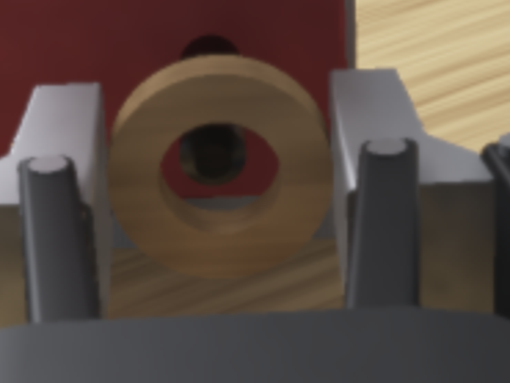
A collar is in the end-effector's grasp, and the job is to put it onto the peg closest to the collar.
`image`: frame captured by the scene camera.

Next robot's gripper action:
It's lined up and straight, so slide it straight on.
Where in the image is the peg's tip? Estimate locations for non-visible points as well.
(213, 161)
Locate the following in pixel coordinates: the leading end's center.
(219, 157)
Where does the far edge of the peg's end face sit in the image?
(213, 178)
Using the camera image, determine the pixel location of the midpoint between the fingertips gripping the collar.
(219, 153)
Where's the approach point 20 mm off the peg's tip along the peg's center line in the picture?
(214, 229)
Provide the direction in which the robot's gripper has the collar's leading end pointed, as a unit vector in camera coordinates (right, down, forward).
[0.05, -0.43, 0.90]
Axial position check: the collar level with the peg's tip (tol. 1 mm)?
Yes
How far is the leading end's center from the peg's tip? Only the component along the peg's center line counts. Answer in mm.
0 mm
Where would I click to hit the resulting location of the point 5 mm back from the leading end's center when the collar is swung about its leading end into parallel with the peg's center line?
(219, 173)
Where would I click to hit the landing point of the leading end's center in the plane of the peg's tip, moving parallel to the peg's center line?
(219, 156)
